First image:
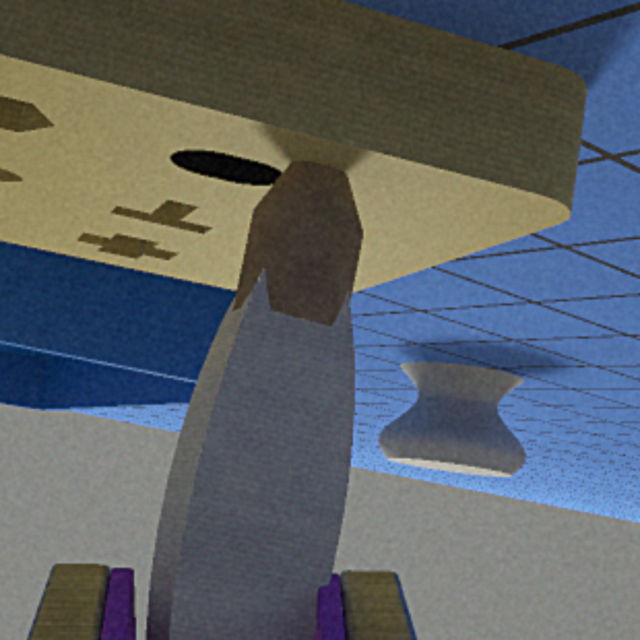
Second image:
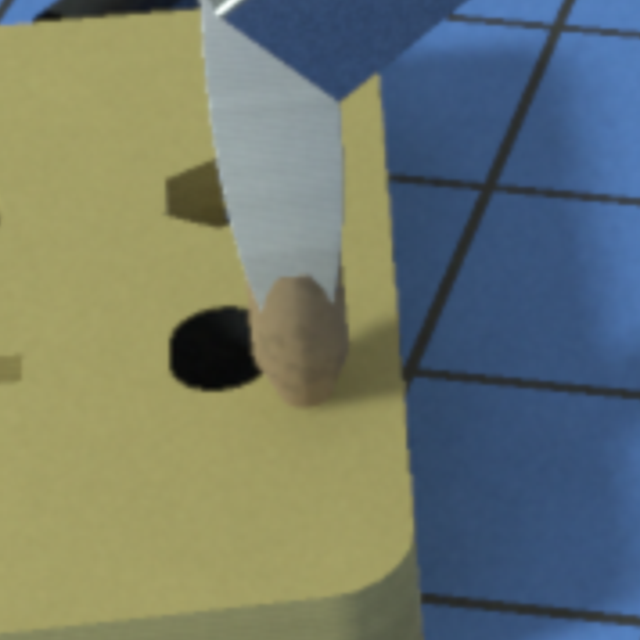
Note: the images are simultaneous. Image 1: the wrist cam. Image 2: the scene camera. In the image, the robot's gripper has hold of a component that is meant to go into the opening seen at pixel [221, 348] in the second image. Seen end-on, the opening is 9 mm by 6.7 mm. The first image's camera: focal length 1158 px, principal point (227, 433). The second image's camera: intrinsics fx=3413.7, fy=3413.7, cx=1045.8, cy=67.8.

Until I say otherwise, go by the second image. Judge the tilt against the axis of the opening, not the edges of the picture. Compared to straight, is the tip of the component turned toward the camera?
Yes

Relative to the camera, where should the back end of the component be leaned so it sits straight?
Toward the camera

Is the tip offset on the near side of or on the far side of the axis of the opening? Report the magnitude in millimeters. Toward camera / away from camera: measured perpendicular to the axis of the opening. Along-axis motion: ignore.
5.6 mm to the near side

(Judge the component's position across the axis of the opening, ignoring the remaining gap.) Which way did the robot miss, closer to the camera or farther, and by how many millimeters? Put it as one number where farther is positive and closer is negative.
-5.6 mm

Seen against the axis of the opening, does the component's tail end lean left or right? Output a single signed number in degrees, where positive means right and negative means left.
0
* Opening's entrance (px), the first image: (227, 168)
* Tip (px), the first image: (318, 171)
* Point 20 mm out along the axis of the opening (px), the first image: (187, 427)
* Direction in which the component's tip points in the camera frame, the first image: [0.20, -0.98, 0.09]
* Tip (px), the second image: (306, 387)
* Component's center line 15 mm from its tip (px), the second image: (286, 194)
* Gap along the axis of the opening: 0.3 mm
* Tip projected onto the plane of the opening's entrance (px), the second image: (306, 390)
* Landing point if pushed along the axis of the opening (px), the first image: (319, 167)

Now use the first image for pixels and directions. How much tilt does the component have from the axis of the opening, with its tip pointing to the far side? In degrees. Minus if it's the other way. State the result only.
1
